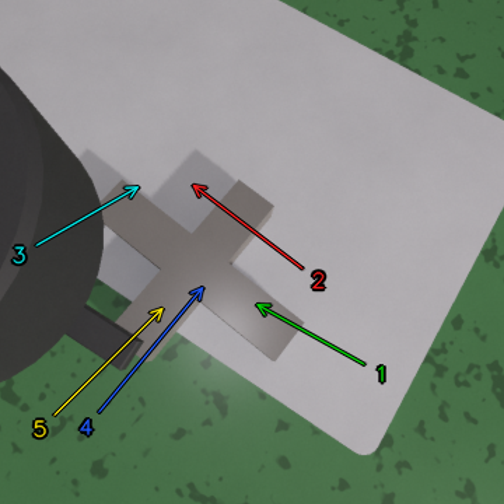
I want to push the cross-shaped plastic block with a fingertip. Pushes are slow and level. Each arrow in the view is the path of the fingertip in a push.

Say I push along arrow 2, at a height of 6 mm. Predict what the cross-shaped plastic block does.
It slides, and turns counterclockwise by about 45° (seen from above).
